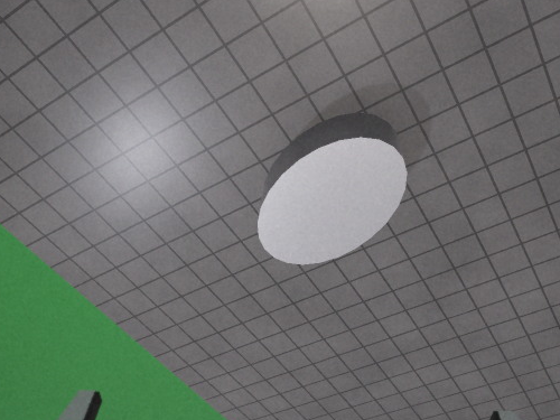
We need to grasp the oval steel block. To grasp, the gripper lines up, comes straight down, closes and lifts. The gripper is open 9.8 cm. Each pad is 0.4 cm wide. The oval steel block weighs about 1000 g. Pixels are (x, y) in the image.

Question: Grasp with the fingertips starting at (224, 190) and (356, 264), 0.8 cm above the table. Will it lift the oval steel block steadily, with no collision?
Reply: No.
